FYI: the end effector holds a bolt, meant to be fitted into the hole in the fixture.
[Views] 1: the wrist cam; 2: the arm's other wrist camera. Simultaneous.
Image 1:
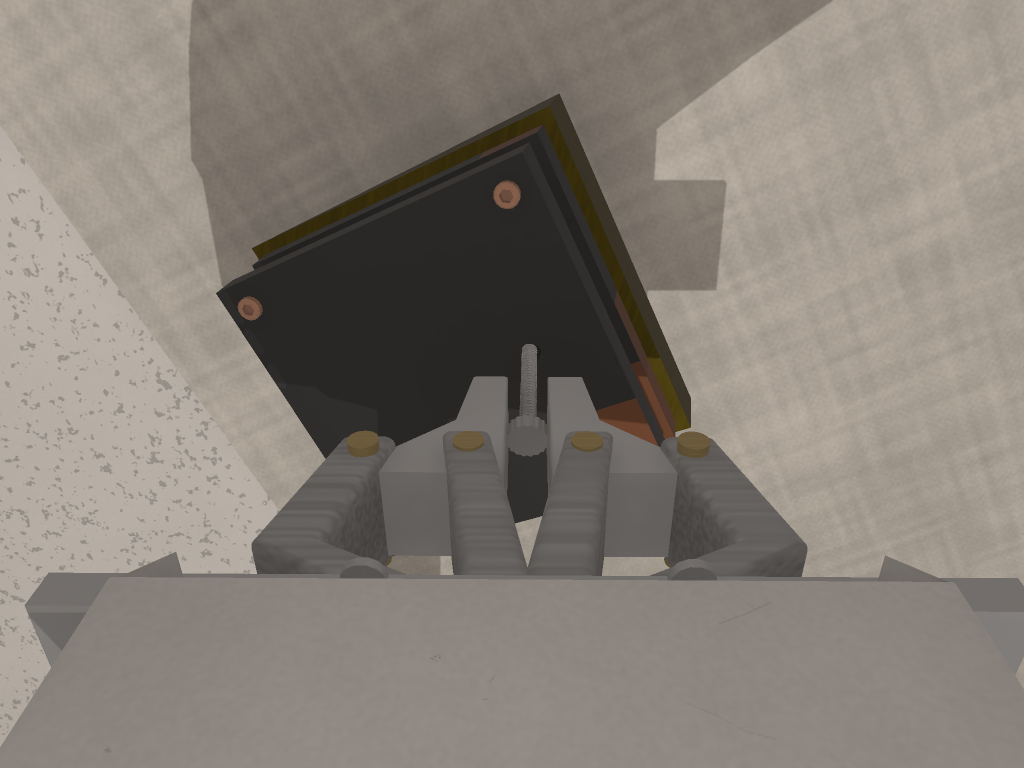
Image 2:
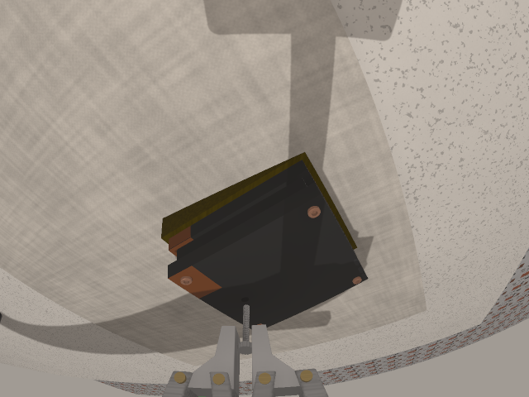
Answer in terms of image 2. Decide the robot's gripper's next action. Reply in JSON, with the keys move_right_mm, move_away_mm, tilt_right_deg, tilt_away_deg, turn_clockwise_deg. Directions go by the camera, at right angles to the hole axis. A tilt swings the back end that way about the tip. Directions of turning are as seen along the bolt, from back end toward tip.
{"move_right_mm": 0.0, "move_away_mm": -2.3, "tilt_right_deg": 9, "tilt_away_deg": 11, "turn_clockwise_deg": 0}
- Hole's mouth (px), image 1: (531, 353)
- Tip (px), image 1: (529, 349)
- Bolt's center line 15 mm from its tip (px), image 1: (528, 401)
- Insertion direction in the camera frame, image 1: [0.19, -0.48, 0.85]
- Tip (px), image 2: (246, 306)
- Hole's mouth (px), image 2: (245, 299)
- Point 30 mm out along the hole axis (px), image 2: (256, 357)
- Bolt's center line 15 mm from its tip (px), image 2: (246, 331)
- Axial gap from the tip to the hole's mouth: 3 mm
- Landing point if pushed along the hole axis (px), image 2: (245, 302)
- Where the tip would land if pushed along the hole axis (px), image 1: (531, 343)
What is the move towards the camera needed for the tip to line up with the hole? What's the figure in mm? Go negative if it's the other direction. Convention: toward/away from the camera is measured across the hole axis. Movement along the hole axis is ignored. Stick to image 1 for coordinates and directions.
-2
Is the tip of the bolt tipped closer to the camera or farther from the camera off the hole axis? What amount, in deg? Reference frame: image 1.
7° closer
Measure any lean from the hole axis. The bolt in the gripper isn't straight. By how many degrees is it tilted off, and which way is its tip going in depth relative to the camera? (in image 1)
7°, tip toward the camera
